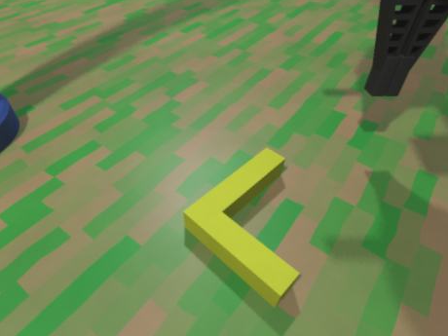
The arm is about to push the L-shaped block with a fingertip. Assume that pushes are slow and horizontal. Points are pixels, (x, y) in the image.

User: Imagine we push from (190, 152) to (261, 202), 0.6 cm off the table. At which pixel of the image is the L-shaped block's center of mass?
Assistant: (240, 214)

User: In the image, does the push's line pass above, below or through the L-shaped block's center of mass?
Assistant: Above it

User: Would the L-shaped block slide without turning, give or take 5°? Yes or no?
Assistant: No
